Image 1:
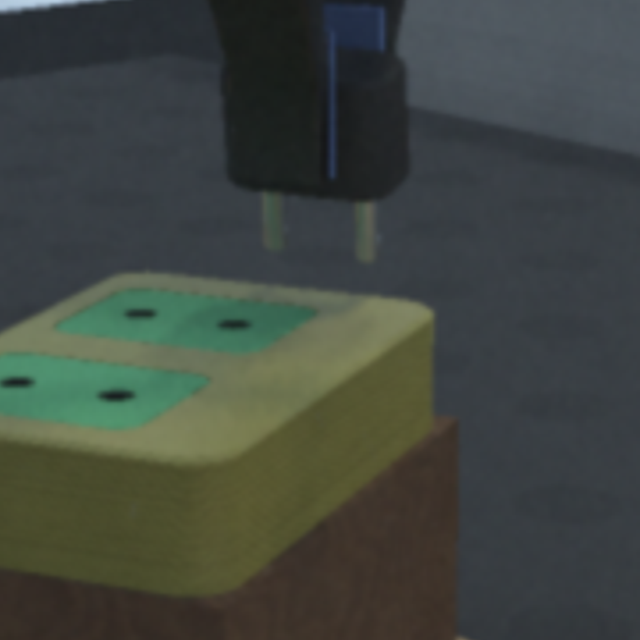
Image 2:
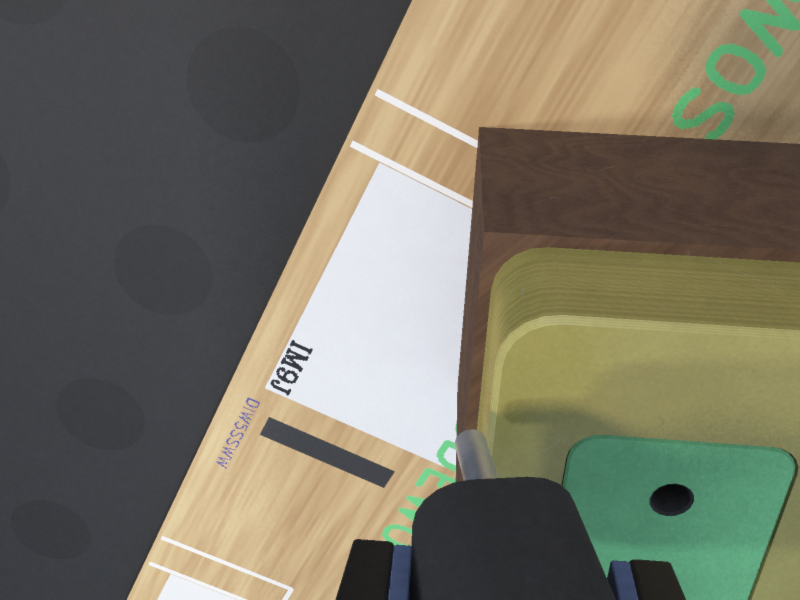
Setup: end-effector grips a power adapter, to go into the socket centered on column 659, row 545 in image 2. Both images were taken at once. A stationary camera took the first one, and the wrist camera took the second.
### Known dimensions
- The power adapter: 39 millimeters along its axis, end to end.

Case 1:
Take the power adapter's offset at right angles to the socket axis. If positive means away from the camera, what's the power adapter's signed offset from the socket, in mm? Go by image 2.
-21.1 mm
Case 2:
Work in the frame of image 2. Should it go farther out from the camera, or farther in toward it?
Farther out from the camera, 21.1 mm.
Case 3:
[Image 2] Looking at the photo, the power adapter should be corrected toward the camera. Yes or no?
No
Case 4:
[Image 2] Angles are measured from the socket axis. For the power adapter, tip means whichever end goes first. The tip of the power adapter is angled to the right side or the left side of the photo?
It is angled to the left side.
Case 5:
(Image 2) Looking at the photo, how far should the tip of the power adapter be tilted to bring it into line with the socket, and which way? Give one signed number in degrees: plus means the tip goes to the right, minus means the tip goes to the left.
10°
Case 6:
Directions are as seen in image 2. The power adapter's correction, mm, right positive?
27.3 mm
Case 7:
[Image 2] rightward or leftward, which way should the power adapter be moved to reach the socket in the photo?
rightward
